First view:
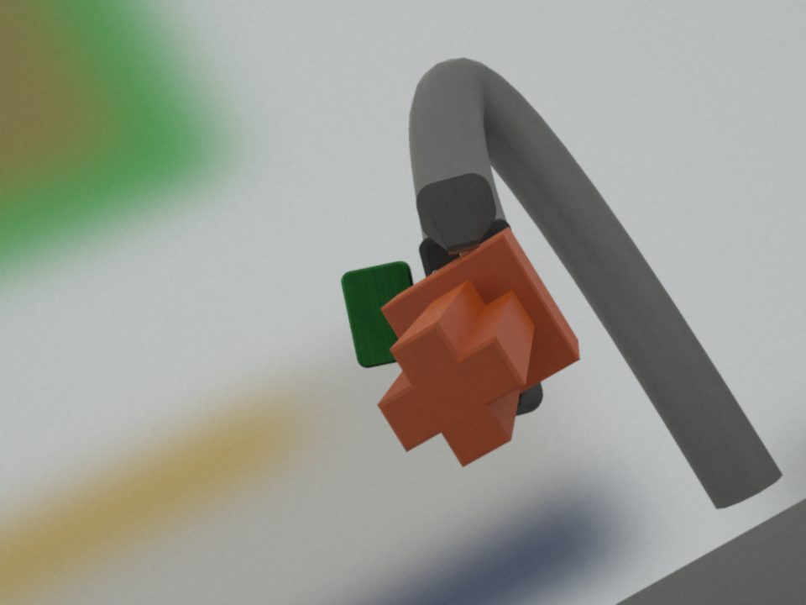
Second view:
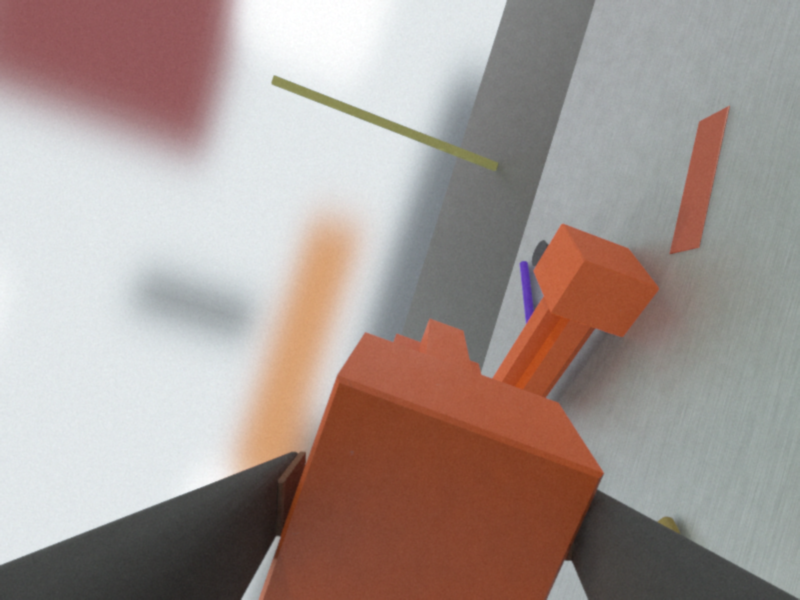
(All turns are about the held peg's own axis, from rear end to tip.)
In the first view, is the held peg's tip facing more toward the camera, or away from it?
Toward
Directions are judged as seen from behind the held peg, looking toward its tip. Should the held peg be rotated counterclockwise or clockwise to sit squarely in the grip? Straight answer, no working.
Counterclockwise
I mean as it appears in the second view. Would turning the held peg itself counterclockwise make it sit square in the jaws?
Yes
